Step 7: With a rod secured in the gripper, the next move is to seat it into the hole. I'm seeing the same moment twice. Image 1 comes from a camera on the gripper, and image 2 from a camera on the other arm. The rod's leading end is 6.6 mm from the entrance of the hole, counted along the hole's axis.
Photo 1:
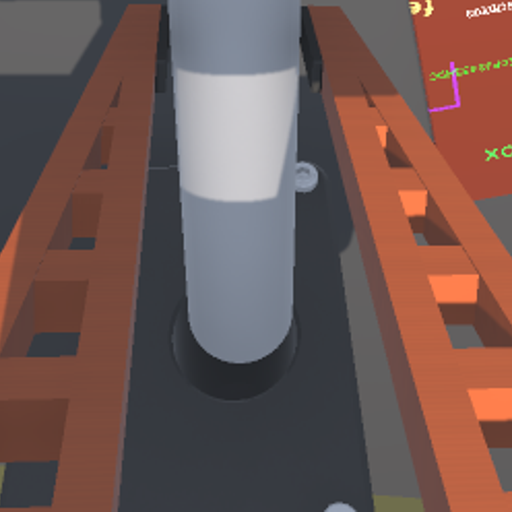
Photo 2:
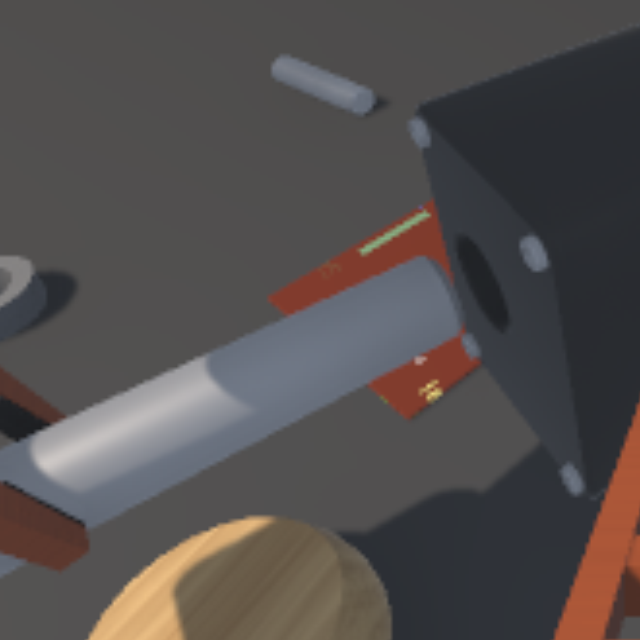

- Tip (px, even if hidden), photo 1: (240, 315)
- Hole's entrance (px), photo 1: (234, 331)
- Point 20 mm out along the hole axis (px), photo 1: (232, 258)
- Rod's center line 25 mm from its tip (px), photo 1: (238, 219)
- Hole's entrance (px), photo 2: (482, 283)
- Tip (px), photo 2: (447, 291)
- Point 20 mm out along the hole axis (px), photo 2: (383, 332)
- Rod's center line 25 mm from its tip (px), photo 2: (316, 355)
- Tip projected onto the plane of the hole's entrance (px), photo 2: (478, 275)
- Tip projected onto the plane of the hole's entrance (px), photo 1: (241, 338)

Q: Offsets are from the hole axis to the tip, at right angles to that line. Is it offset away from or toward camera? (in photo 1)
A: Toward

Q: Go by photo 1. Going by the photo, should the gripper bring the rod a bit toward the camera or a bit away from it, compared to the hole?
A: A bit away from the camera, 1.3 mm.

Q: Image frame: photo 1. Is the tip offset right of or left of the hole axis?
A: Right

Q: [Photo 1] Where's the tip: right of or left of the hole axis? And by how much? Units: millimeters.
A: 1.1 mm right

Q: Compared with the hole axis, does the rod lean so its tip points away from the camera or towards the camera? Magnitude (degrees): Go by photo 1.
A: 0 degrees
